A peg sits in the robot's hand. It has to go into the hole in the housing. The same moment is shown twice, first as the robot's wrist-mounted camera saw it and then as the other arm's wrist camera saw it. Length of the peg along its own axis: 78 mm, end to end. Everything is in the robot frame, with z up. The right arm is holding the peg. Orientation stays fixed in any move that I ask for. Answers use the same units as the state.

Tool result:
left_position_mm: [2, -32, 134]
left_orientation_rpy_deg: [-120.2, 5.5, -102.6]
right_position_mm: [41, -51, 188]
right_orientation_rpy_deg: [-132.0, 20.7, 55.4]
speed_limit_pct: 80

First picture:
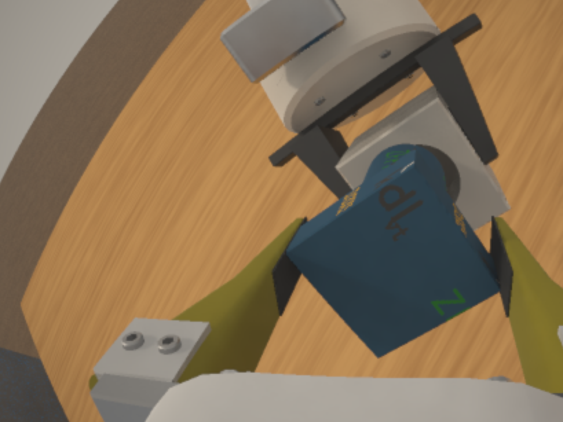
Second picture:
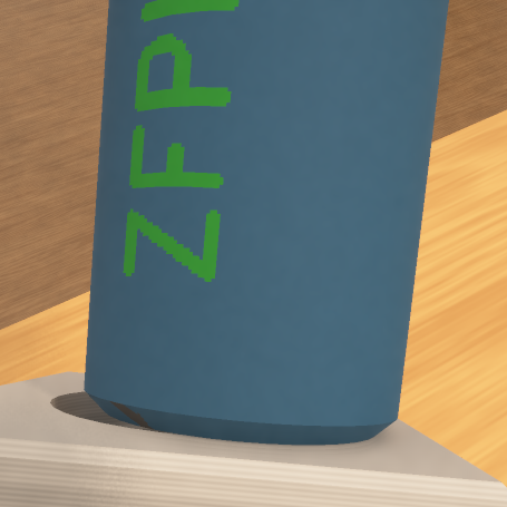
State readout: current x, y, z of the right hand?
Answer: [41, -51, 188]
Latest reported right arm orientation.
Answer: [-132.0, 20.7, 55.4]
